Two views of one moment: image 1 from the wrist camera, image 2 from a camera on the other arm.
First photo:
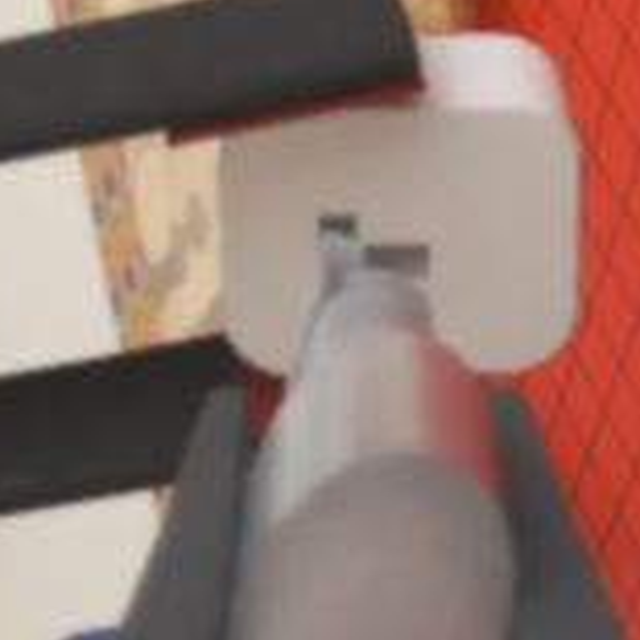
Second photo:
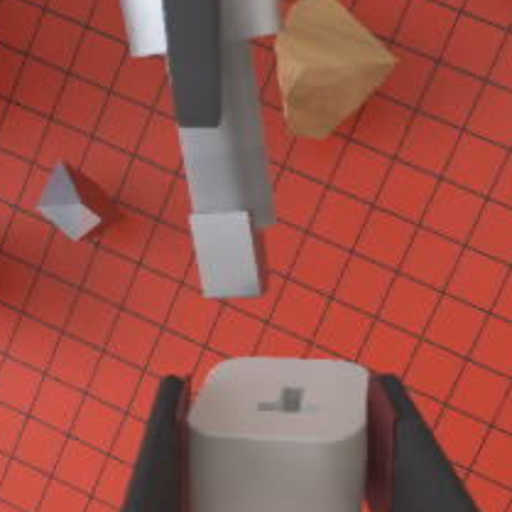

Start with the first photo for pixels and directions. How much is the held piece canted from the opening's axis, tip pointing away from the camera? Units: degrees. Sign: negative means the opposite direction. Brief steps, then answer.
If it were straight, the held piece would be seen about 29° from end-on
It's seen about 21° from end-on
Its rear end leans 29 - 21 = 8° towards the camera, so its tip points away from the camera
So: 8

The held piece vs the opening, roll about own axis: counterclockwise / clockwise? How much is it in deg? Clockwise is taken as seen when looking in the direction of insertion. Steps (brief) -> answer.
Across its tip, its midline runs from (311, 283) to (421, 314)
Matched to the opening, that would run from (309, 299) to (424, 298)
So it's rolled about 18° clockwise
So: 18° clockwise

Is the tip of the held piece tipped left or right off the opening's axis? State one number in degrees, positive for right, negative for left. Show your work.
Tip at (366, 299)
30 mm back along its center line: (367, 471)
If it were straight, that would be at (370, 525)
The difference has a component of 1.5 px left
At about 16.09 px/mm, that's 1.5 / 16.09 = 0.1 mm
Its rear end leans asin(0.1 / 30) = 0° that way
So: 0

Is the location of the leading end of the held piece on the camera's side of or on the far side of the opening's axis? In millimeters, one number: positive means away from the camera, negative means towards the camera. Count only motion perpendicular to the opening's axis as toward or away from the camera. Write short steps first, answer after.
The first photo: tip at (366, 299), opening at (374, 262)
The second photo: tip at (246, 287), opening at (290, 399)
Let g be the gap along the axis, d the offset away from the first photo's camera, and s the offset to the right in the first photo
s ≈ -0.7 mm
In the first photo it looks 2.8 mm out along the axis: 0.47 g + 0.88 d = 2.8
In the second photo it looks 16.3 mm out along the axis: 0.92 g - 0.05 d + 0.4 s = 16.3
Solving: g = 17.7 mm, d = -6.3 mm
So: -6.3
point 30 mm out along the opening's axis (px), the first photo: (379, 452)
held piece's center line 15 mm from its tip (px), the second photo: (229, 184)
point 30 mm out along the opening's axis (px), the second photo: (289, 202)
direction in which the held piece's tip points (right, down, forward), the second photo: [0.15, 0.90, 0.40]
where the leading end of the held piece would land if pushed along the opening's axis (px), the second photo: (249, 399)
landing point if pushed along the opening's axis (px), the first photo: (365, 198)
